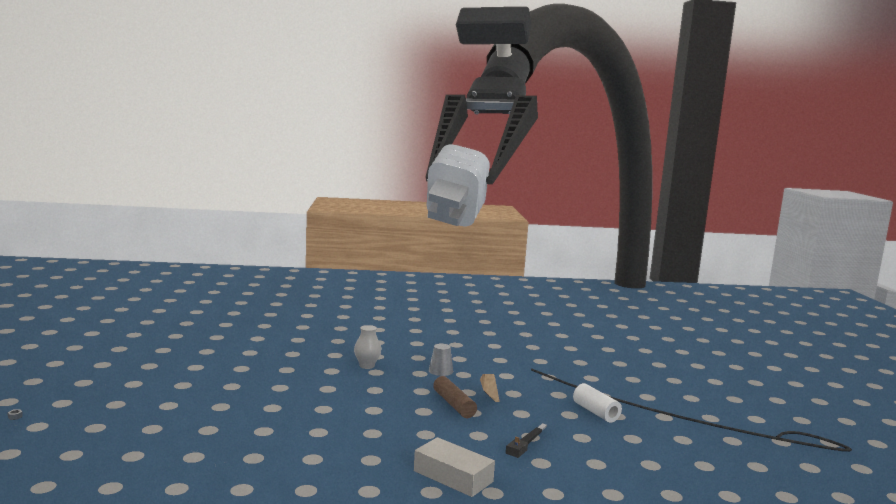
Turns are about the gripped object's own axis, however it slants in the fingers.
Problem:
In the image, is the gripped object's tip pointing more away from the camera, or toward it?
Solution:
Toward

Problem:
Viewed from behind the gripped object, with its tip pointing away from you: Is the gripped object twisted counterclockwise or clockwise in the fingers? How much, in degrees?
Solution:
12 degrees counterclockwise

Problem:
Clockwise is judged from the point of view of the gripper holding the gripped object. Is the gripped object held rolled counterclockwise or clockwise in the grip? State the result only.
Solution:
Counterclockwise

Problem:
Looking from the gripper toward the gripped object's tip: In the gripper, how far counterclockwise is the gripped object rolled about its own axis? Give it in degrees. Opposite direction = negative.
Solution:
12
